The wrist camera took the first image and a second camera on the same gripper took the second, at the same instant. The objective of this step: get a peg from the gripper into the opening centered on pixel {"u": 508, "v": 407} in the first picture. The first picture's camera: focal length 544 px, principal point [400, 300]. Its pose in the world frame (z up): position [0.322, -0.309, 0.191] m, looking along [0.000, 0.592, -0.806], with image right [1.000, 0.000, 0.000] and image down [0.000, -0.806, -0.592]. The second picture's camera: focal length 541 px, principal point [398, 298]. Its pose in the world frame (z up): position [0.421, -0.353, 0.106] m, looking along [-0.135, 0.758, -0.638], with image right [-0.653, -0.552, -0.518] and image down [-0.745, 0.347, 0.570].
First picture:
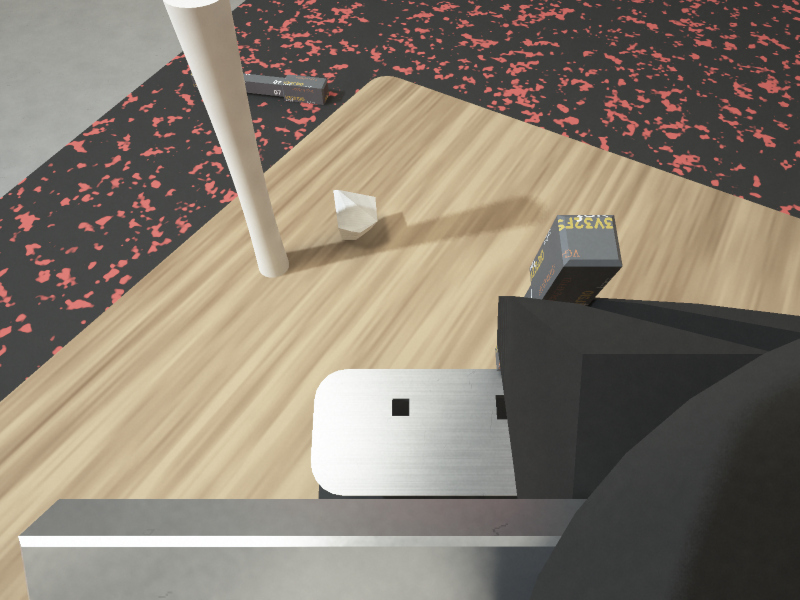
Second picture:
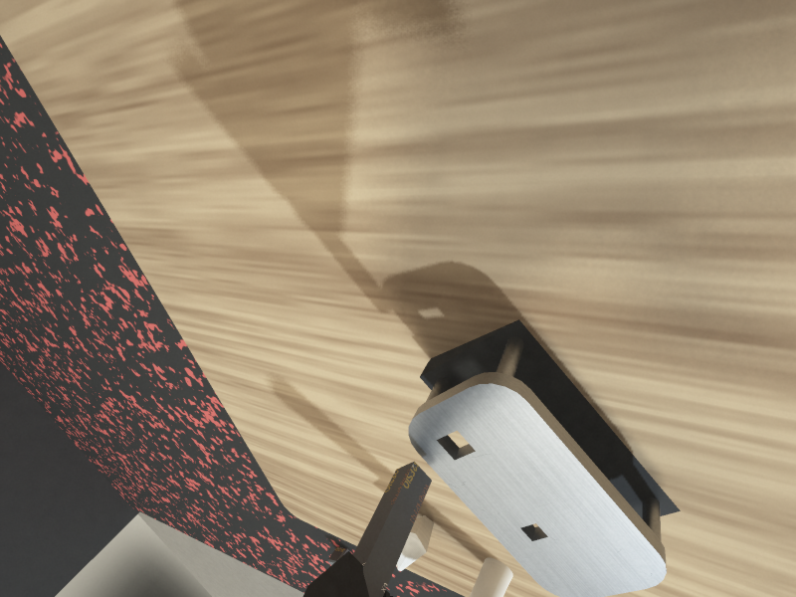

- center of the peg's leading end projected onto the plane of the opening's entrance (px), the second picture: [419, 462]
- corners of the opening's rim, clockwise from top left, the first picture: [495, 394], [519, 394], [521, 419], [497, 419]
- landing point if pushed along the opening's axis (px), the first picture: [504, 363]
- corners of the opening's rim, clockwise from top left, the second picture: [436, 440], [457, 430], [475, 451], [454, 460]
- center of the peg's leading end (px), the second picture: [414, 474]
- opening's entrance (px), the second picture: [455, 445]
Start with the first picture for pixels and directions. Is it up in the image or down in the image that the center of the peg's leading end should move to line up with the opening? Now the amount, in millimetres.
down, 15.1 mm
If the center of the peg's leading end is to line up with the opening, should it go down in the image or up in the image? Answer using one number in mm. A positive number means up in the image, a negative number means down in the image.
-15.1
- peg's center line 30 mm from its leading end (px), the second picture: [373, 562]
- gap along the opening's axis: 5.1 mm
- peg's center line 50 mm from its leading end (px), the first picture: [544, 306]
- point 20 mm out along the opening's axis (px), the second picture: [434, 499]
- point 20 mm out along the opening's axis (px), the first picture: [520, 394]
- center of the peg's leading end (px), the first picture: [507, 359]
